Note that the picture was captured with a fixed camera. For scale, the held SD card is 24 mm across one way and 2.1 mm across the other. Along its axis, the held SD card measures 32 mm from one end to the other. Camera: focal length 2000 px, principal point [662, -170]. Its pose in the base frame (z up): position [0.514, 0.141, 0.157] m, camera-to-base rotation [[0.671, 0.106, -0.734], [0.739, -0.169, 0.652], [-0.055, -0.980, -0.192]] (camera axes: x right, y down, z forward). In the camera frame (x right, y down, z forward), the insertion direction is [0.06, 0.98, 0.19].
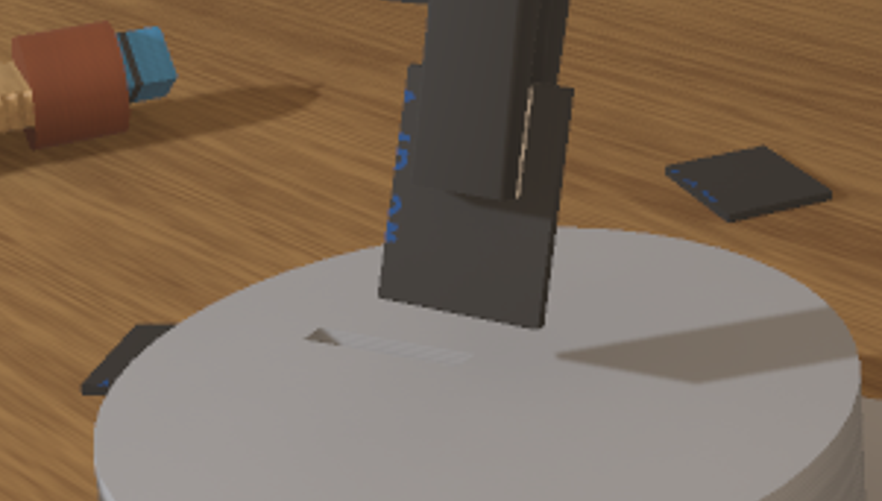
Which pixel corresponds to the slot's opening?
[387, 346]
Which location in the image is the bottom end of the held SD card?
[459, 313]
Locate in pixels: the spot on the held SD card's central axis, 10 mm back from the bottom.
[469, 238]
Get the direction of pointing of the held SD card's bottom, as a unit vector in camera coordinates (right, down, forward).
[-0.13, 0.99, -0.06]
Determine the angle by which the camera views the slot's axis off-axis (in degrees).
65°
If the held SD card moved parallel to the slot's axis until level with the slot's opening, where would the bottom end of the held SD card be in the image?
[465, 387]
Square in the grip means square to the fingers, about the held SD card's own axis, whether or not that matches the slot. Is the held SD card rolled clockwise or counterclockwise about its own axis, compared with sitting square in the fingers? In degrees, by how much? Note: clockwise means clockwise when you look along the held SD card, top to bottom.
0°
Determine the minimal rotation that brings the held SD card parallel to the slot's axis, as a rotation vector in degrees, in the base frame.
[18, 4, 0]
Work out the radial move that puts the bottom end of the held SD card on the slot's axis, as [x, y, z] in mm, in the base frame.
[-18.7, 0.2, 0.0]
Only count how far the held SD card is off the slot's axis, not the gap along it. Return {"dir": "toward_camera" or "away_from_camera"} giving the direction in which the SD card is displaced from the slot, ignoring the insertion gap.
{"dir": "toward_camera"}
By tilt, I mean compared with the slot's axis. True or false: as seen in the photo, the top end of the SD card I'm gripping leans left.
False
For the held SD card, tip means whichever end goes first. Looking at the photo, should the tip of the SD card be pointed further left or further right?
It should be pointed further right.
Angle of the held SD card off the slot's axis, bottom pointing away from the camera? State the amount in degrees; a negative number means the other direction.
-13
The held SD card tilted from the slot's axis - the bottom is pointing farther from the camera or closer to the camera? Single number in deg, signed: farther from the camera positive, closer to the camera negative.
-13
